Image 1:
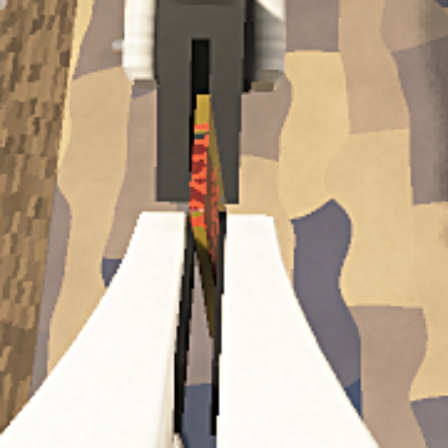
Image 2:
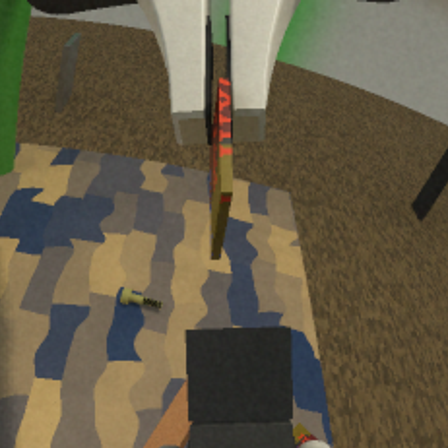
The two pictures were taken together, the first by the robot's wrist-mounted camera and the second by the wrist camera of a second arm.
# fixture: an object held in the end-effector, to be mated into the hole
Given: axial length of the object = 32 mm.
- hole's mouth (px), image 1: (199,106)
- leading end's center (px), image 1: (212,155)
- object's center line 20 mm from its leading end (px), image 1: (209,227)
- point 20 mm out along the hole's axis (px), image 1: (194,132)
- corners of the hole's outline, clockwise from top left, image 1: (191,38), (210,38), (207,172), (188,171)
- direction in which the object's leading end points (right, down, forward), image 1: [-0.01, -0.54, 0.84]
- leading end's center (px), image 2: (220,229)
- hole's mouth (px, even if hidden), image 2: (239,335)
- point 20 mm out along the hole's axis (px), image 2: (236,229)
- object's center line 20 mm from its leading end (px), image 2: (219,154)
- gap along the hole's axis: 21.1 mm
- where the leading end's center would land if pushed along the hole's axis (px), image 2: (223,336)
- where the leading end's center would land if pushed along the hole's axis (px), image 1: (215,125)

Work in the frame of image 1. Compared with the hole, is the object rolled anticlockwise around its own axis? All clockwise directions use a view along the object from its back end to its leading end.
yes

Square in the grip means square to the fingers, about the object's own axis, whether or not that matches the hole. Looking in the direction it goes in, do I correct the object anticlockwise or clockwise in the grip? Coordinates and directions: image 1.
clockwise

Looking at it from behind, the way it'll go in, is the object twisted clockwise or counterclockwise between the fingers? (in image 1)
counterclockwise

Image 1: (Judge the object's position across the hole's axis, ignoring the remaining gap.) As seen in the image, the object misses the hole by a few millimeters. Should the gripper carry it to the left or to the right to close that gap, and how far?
To the left, 2.9 mm

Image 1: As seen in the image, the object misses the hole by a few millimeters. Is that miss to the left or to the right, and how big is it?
To the right, 2.9 mm

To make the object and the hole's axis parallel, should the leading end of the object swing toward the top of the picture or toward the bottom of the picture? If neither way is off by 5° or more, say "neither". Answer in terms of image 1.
down

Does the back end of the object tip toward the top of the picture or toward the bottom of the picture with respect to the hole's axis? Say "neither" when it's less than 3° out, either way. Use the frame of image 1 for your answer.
down

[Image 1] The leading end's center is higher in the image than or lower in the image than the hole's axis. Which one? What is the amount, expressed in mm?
3.7 mm lower

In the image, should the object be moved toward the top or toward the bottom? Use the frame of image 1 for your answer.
Top
